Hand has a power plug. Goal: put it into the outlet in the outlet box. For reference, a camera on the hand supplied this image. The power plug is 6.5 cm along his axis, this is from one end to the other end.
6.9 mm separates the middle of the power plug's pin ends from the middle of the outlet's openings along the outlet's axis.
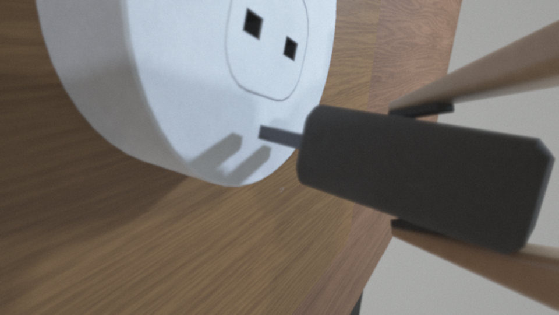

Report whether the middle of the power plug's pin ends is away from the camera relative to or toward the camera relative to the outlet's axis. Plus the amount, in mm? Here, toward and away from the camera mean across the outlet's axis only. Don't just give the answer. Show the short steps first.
Tip at (288, 135), outlet at (273, 37)
Gap along the axis ≈ 6.9 mm
Pushed straight in, it lands at (270, 131)
Its miss has a component of 8.0 px away from the camera
Scale that way ≈ 1.7 px/mm
Offset = 8.0 / 1.7 = 4.7 mm
=> away, 4.7 mm

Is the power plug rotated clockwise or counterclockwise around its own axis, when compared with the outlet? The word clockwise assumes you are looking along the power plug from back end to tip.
counterclockwise

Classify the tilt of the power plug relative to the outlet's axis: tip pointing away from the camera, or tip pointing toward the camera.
away

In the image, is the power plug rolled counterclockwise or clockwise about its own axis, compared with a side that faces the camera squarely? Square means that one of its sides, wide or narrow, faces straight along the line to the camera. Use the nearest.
counterclockwise

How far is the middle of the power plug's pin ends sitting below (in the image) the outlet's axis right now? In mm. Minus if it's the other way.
28.2
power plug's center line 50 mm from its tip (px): (459, 177)
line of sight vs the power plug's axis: 52 degrees
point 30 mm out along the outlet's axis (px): (373, 43)
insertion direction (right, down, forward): [-0.86, -0.21, 0.47]
